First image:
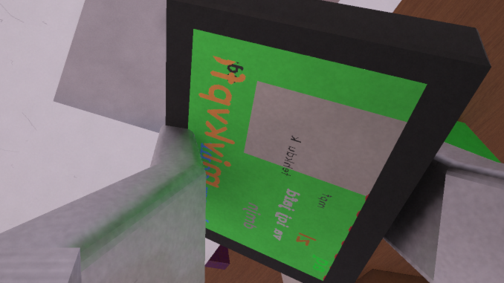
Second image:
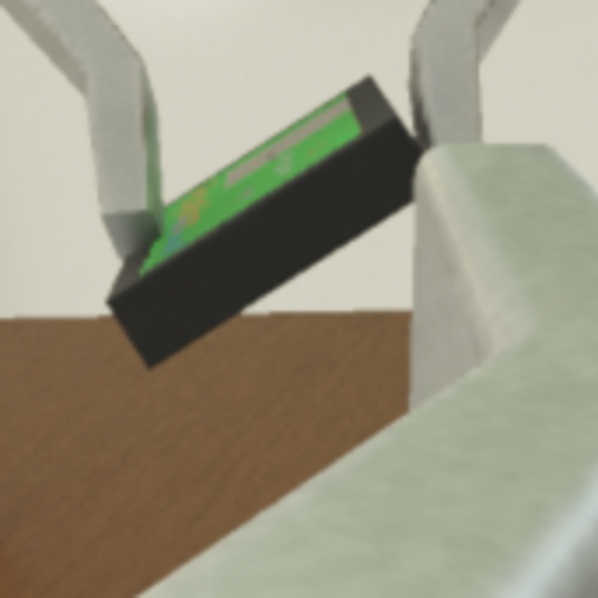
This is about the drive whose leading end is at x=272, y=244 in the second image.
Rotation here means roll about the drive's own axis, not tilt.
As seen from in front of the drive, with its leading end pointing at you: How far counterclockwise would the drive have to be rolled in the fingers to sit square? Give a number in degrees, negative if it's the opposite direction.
-27.8
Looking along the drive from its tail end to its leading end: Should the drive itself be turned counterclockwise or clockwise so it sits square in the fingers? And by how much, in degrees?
27.8 deg counterclockwise
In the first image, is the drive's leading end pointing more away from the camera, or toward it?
away
